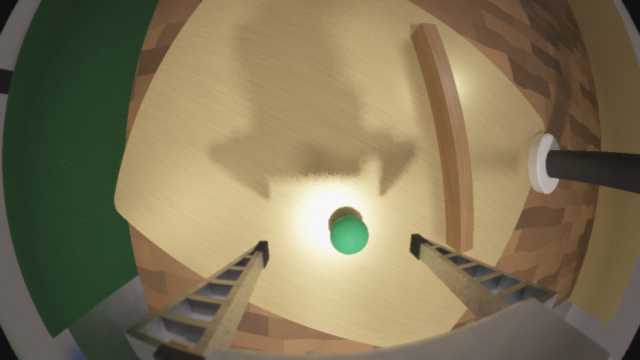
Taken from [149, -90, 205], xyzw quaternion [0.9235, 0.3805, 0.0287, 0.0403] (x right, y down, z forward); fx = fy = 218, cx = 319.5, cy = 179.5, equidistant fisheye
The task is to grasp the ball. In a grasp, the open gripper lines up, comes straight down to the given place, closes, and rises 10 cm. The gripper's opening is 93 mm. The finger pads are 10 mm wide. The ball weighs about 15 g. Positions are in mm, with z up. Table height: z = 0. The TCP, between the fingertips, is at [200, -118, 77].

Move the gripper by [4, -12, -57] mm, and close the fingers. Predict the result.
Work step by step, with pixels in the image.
Open fingertips: [275, 235] and [377, 232]
Their height above the table: 20 mm
Way in: clear.
The fingers overlap it by 16 mm from their tips.
Width at the pads: 35 mm
Once gripped, the pads press on it about 10° from head-on.
Weight: about 15 g
Center of mass: [349, 235], 2 mm horizontally from the middle of where it's gripped
The pads can hold that.
Answer: It's held firmly, and lifts cleanly.
